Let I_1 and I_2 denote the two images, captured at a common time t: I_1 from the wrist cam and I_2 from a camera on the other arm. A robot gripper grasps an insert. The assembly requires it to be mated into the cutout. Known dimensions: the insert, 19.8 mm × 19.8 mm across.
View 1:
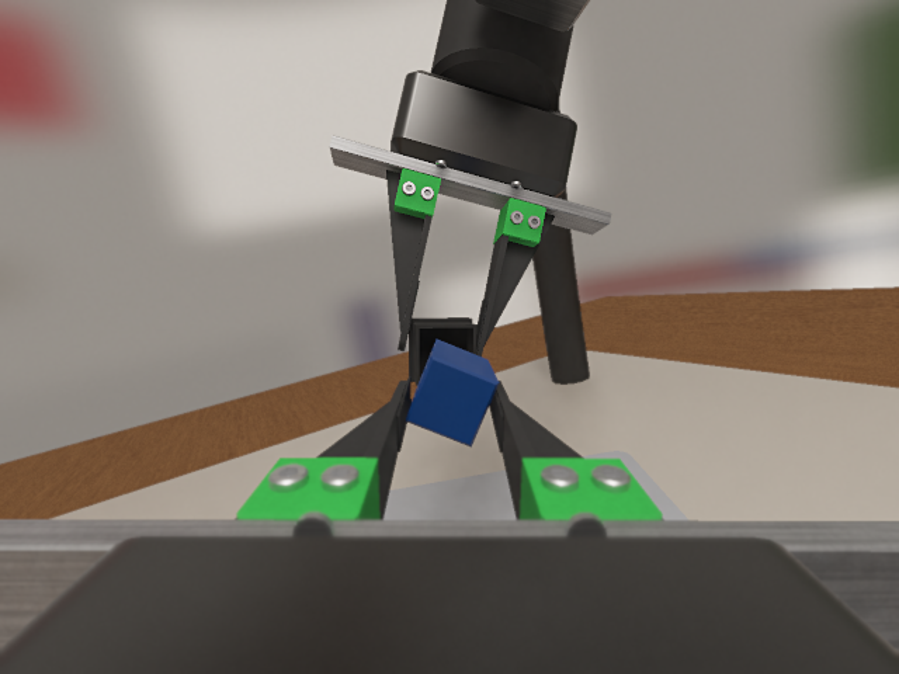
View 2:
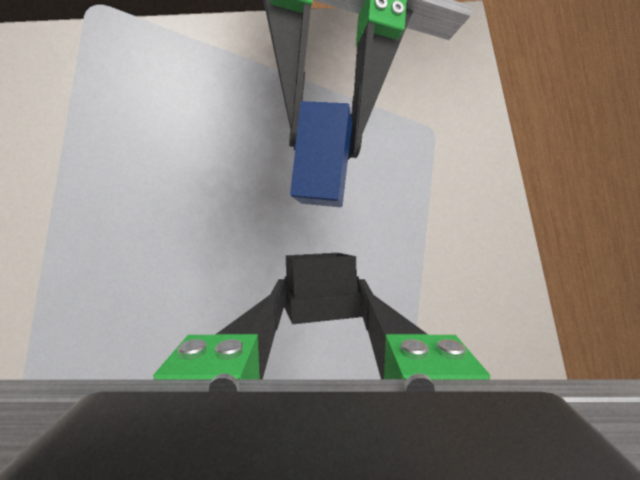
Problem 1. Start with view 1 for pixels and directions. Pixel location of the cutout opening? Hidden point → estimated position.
(446, 355)

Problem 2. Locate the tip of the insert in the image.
(451, 374)

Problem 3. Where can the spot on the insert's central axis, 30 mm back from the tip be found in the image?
(451, 394)

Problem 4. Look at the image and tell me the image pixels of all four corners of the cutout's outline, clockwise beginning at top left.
(419, 328), (473, 327), (473, 381), (419, 382)

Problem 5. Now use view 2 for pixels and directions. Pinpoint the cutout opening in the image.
(318, 255)

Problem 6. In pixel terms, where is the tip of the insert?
(317, 202)

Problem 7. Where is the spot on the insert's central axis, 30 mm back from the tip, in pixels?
(325, 133)

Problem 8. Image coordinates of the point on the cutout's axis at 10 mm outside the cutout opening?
(317, 231)

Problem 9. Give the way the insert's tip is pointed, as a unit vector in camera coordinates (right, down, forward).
[-0.11, 0.99, -0.01]

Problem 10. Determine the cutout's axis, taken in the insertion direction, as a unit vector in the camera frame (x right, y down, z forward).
[0.04, 1.00, 0.04]

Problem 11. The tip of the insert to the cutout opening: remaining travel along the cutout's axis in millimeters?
22 mm

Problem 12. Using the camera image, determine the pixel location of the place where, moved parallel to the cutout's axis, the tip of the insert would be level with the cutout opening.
(319, 254)

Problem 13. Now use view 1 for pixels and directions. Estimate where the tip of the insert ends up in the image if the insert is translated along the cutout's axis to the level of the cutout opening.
(443, 364)

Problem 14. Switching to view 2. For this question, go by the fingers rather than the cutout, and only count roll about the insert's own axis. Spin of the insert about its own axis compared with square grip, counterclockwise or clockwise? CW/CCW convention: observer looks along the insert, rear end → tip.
clockwise

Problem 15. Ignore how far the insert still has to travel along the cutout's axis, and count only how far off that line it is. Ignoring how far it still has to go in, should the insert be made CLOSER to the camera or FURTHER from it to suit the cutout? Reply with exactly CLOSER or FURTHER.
CLOSER

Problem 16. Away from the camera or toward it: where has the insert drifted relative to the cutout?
Away from it

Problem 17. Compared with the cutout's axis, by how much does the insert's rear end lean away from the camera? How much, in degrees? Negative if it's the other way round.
3

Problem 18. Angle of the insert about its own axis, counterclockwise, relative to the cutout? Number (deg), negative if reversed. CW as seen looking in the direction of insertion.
-22

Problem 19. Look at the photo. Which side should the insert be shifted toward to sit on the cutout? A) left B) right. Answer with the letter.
A

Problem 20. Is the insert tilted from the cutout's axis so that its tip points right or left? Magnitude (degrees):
left, 9°

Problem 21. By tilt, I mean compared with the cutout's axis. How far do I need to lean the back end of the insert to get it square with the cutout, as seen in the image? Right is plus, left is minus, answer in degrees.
-9°
